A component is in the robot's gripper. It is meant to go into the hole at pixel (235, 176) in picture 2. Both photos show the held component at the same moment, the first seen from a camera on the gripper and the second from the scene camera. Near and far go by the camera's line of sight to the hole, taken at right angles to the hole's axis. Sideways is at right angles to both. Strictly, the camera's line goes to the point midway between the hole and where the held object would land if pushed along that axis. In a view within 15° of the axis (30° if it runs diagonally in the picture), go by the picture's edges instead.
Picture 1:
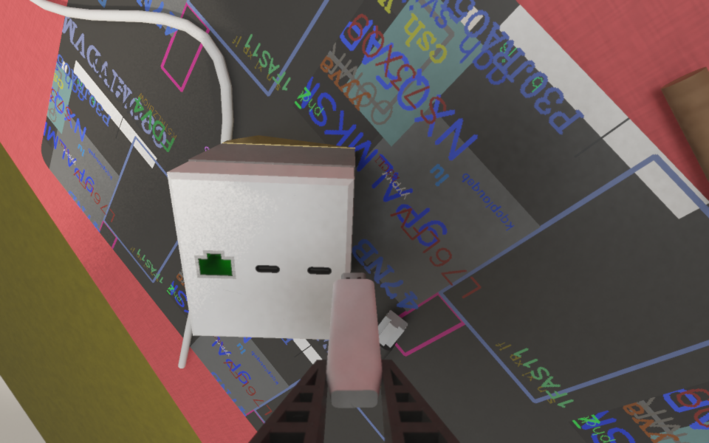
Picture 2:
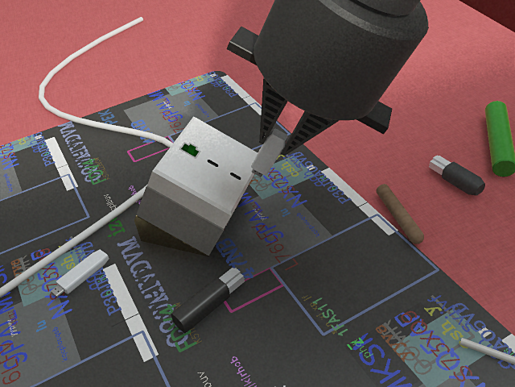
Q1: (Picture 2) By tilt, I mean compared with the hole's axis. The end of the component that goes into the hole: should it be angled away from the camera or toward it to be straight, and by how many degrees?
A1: Toward the camera, 5°

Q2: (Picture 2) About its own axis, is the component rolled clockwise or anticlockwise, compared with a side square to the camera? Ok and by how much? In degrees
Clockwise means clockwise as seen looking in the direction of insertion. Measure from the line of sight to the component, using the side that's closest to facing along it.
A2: Hard to tell from this view: somewhere between 6 deg clockwise and 22 deg anticlockwise. A closer look or another angle would help.

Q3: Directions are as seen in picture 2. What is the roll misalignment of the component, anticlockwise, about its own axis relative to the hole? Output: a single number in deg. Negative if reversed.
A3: 2
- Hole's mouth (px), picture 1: (319, 270)
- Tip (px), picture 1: (353, 275)
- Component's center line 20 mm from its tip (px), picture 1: (353, 315)
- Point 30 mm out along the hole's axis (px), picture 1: (310, 322)
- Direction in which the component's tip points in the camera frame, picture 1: [-0.01, -0.45, 0.89]
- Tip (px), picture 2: (256, 173)
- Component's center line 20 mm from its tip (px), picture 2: (266, 157)
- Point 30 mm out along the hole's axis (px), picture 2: (249, 149)
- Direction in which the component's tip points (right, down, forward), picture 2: [-0.33, 0.51, 0.80]
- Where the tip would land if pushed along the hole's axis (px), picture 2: (252, 181)
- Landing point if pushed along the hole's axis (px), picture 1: (353, 262)

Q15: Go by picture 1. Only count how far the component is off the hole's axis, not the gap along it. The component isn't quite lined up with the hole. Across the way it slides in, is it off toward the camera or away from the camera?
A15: toward

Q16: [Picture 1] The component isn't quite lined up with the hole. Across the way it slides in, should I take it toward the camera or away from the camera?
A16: away

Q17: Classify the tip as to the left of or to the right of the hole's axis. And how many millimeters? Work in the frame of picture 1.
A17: 12.0 mm right

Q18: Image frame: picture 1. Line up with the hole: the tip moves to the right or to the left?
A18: Left
